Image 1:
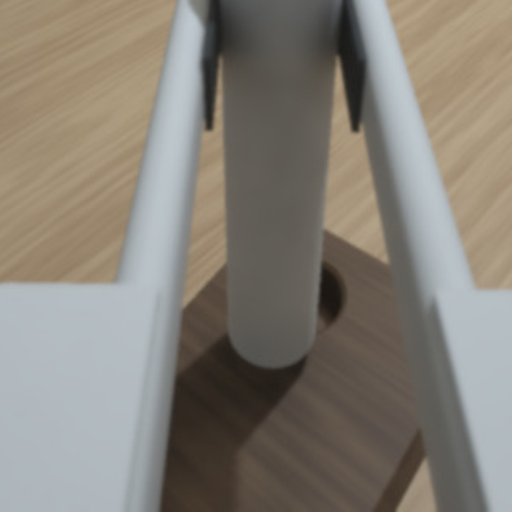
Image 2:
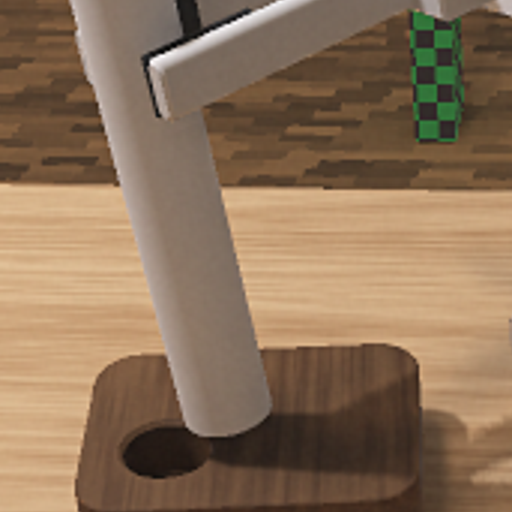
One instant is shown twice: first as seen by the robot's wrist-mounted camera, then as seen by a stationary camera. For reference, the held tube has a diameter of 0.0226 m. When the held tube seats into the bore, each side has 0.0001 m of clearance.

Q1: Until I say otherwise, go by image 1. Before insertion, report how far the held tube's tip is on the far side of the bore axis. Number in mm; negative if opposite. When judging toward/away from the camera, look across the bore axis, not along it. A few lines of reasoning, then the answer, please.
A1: Image 1: tip at (271, 326), bore at (302, 293)
Image 2: tip at (228, 411), bore at (167, 447)
Let g be the gap along the axis, d the offset away from image 1's camera, and s the offset to the right in image 1
s ≈ -9.4 mm
In image 1 it looks -7.1 mm out along the axis: 0.55 g + 0.83 d + 0.03 s = -7.1
In image 2 it looks 6.8 mm out along the axis: 0.81 g - 0.33 d + 0.49 s = 6.8
Solving: g = 8.5 mm, d = -13.8 mm
=> -13.8

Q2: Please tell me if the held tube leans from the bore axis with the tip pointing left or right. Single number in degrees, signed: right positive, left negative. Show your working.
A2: Tip at (271, 326)
50 mm back along its center line: (275, 186)
If it were straight, that would be at (251, 197)
The difference has a component of 25.4 px right
At about 4.53 px/mm, that's 25.4 / 4.53 = 5.6 mm
Its tail end leans asin(5.6 / 50) = 6° that way, so its tip points left
=> -6

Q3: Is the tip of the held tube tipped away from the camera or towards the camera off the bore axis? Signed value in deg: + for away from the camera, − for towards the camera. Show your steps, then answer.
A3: If it were straight, the held tube would be seen about 31° from end-on
It's seen about 34° from end-on
Its tail end leans 34 - 31 = 3° away from the camera, so its tip points towards the camera
=> -3
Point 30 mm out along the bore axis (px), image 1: (294, 225)
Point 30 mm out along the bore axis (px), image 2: (152, 350)
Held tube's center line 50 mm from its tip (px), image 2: (183, 238)
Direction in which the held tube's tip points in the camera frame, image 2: [0.16, 0.80, 0.58]
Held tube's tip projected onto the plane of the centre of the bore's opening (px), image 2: (231, 438)
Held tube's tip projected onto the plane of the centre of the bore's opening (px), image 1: (274, 344)

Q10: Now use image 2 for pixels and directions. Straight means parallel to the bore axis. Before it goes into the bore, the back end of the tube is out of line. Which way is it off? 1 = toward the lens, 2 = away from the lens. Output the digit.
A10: 2

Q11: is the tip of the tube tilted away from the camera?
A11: no

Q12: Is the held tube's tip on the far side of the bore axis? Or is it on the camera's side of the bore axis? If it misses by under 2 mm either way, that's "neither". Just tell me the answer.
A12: neither

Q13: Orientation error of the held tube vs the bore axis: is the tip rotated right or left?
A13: Right

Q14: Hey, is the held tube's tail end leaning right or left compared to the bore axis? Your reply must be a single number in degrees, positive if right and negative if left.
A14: -6
